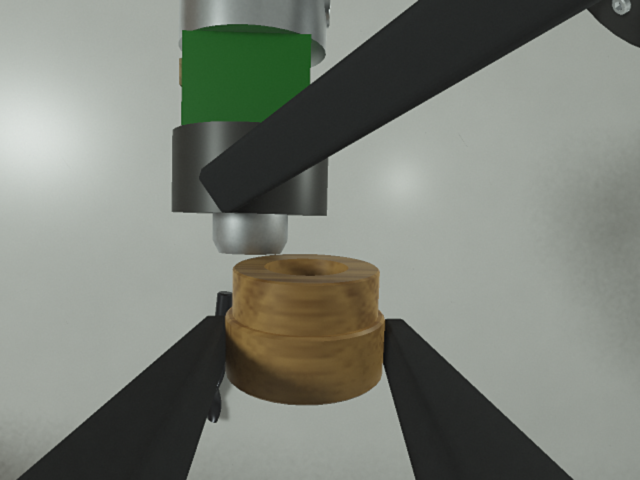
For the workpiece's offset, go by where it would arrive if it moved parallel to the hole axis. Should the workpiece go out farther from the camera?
No
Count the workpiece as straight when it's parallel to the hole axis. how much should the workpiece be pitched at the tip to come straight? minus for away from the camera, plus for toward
-6.4°
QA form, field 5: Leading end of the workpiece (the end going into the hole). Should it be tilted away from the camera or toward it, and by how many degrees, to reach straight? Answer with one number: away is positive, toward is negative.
6.4°
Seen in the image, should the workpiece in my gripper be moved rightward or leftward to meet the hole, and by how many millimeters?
Rightward, 13 mm
